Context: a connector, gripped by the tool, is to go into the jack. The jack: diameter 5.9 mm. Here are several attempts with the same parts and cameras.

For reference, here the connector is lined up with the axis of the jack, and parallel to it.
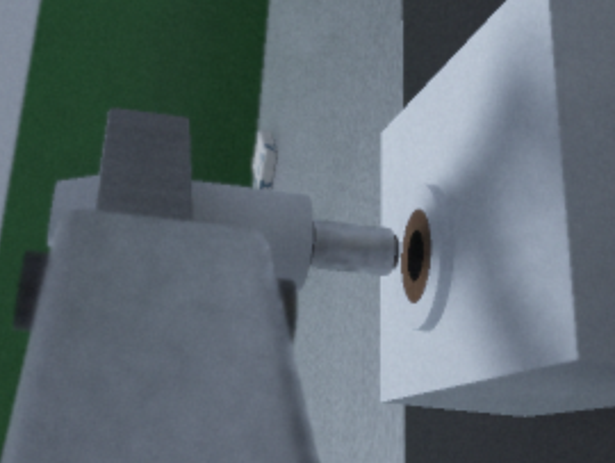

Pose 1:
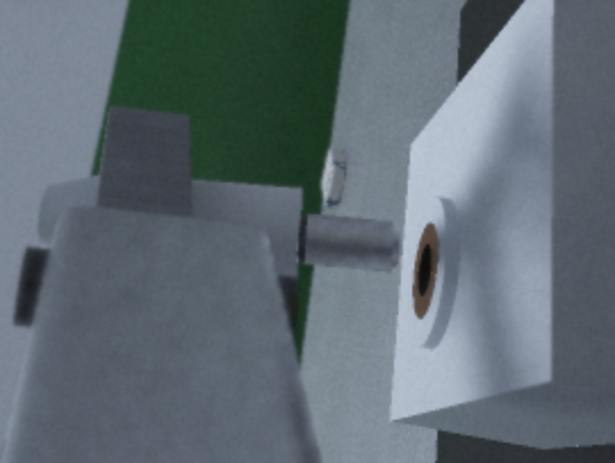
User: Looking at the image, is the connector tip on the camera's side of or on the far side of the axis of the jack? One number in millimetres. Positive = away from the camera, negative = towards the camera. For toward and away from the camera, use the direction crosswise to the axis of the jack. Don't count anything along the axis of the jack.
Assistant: -3.7

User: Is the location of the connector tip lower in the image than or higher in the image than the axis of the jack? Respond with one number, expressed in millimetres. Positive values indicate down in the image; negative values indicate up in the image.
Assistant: -1.9

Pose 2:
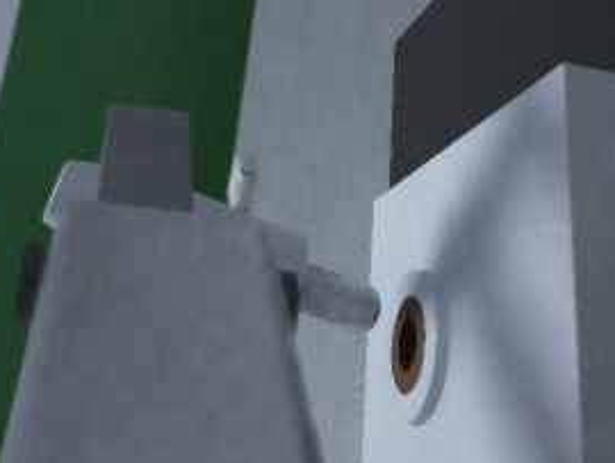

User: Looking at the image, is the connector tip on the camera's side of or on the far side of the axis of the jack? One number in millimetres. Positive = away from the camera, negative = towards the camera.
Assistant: 3.0

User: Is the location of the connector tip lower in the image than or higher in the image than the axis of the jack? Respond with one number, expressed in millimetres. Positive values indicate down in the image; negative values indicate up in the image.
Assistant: -2.8

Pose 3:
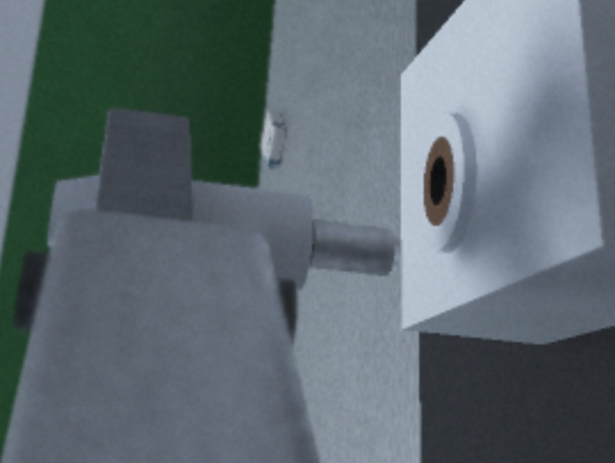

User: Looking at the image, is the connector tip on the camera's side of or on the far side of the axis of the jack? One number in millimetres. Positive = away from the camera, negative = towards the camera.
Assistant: -1.8

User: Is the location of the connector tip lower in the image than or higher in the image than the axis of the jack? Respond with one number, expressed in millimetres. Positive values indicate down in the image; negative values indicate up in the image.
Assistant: 8.9

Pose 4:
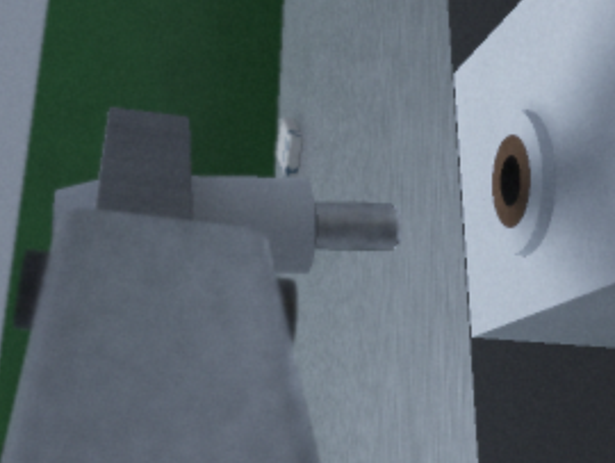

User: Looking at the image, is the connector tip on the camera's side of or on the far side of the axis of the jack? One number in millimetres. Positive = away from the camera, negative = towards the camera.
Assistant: 3.9

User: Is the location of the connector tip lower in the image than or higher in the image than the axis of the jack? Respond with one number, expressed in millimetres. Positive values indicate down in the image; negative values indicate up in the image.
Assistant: 6.4

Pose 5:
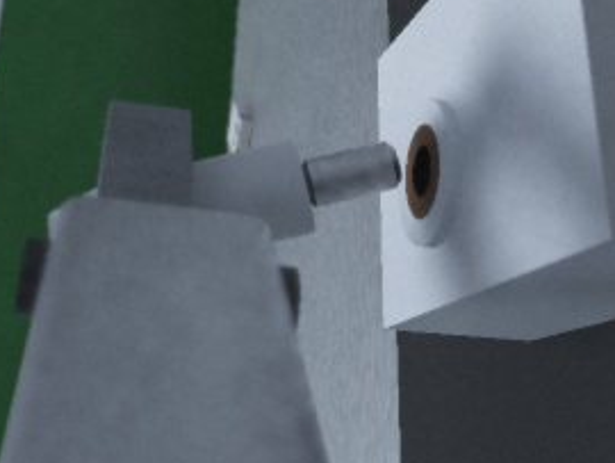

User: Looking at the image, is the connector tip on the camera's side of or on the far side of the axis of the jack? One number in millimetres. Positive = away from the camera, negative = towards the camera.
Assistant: 1.1

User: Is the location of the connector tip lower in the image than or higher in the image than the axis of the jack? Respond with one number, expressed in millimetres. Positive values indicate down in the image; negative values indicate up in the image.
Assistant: -0.6

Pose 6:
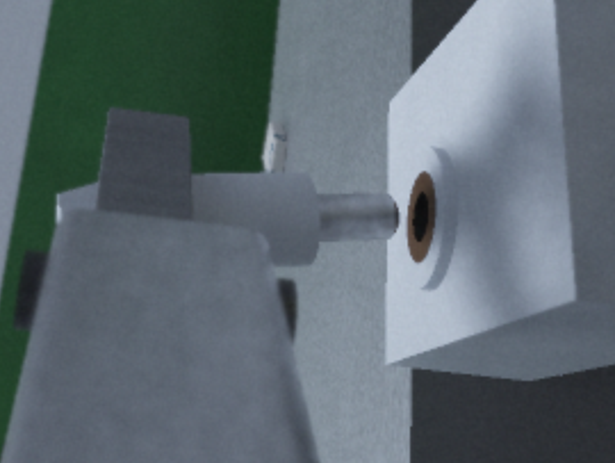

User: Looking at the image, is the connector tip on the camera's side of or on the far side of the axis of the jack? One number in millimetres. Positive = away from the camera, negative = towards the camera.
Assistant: 1.8

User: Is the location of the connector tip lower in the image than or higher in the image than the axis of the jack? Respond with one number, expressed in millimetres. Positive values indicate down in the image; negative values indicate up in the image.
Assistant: 0.3

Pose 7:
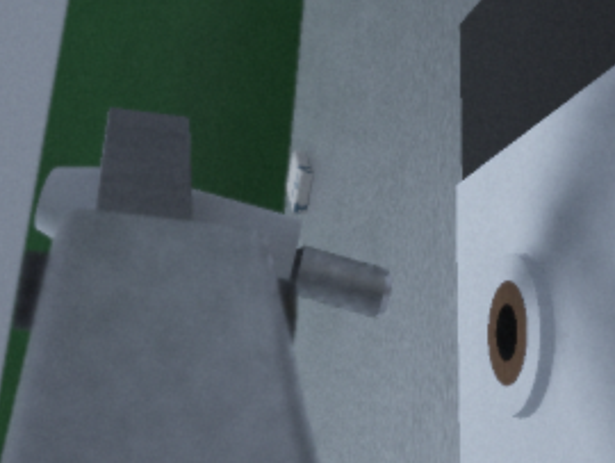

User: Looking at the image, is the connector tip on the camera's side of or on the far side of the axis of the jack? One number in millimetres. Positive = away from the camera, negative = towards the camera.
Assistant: 3.0

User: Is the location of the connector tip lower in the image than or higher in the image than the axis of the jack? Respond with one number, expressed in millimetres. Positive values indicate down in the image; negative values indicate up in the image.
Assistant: -2.3
